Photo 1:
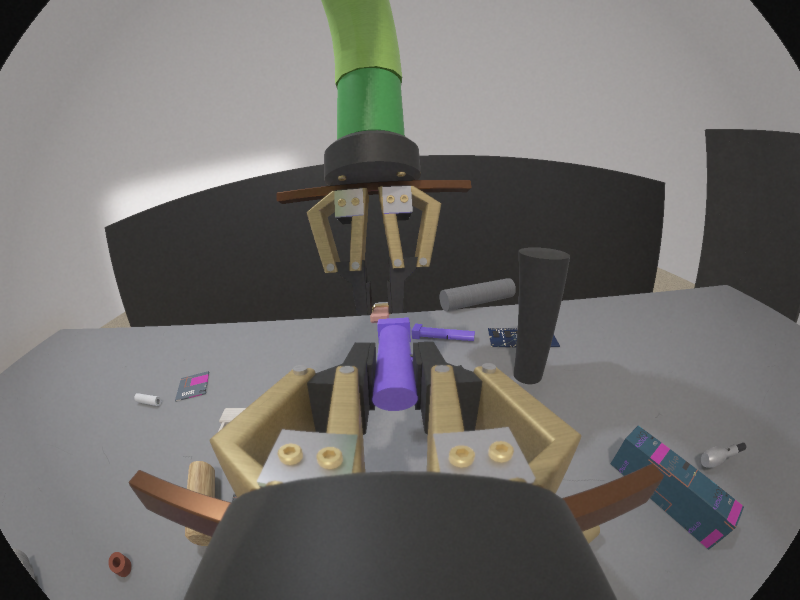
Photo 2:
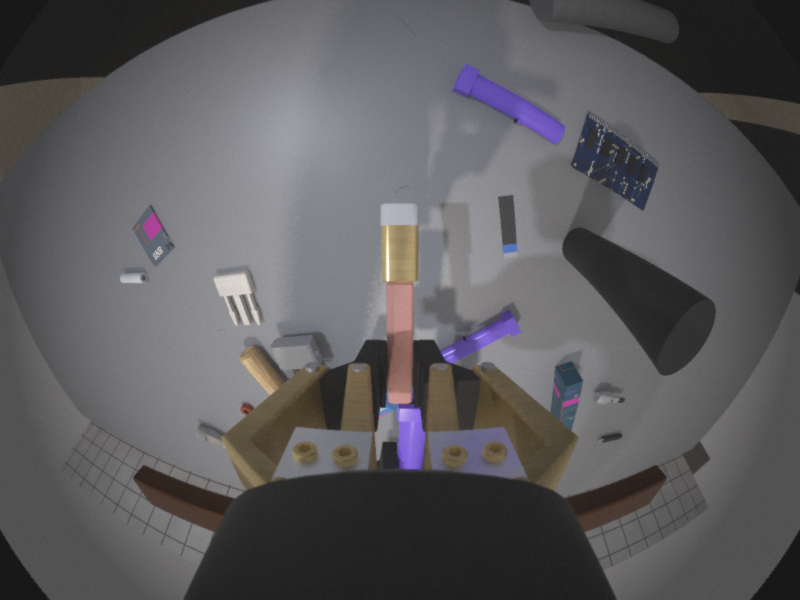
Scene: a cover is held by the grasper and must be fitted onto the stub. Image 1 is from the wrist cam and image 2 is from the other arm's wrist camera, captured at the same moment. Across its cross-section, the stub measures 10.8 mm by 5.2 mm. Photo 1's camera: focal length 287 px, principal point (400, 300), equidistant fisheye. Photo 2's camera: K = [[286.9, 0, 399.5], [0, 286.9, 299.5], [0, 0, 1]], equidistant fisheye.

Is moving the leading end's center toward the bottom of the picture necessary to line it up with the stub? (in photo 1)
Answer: No
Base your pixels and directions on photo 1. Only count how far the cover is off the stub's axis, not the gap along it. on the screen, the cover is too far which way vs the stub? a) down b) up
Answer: a
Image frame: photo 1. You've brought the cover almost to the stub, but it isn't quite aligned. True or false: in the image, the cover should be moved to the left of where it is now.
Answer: True
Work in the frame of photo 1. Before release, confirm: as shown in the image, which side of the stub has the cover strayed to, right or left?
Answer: Right
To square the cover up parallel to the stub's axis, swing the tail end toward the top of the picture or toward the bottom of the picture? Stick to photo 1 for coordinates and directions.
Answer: Up
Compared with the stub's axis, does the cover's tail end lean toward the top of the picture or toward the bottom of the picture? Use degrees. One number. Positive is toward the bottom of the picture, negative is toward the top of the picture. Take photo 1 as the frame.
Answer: 12
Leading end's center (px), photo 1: (394, 328)
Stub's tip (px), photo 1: (379, 318)
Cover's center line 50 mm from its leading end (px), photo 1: (394, 370)
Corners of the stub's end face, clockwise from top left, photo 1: (372, 316), (386, 315), (387, 320), (372, 321)
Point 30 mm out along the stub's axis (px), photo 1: (378, 325)
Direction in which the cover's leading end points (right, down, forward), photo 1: [-0.02, -0.25, 0.97]
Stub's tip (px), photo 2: (399, 401)
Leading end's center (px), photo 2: (416, 400)
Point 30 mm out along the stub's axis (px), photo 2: (399, 451)
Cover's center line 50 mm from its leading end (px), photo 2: (410, 460)
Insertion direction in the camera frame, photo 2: [0.00, -0.98, -0.20]
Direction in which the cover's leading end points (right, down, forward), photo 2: [0.03, -0.92, -0.39]
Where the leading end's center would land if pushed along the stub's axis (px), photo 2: (416, 395)
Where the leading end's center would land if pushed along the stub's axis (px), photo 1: (394, 327)
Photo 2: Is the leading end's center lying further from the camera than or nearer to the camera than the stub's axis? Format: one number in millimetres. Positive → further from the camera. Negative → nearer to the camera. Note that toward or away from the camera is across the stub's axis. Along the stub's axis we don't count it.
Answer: 5.8
